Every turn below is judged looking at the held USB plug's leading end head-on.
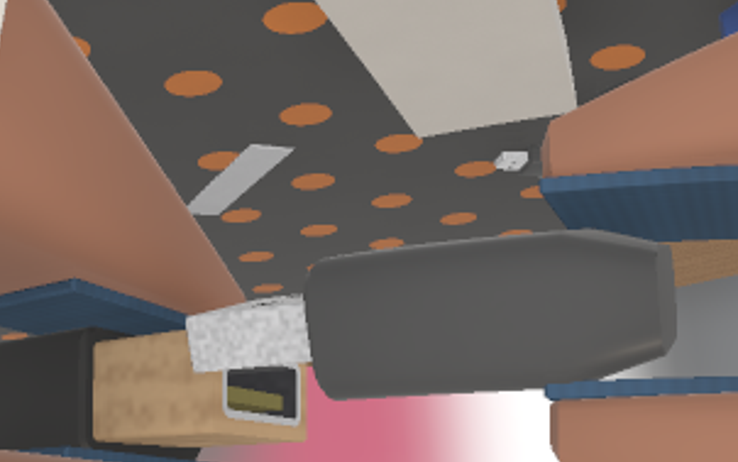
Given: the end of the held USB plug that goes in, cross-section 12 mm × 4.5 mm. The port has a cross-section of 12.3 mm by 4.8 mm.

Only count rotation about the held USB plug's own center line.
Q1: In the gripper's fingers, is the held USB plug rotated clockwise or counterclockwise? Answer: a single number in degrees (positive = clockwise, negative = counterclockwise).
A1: +17
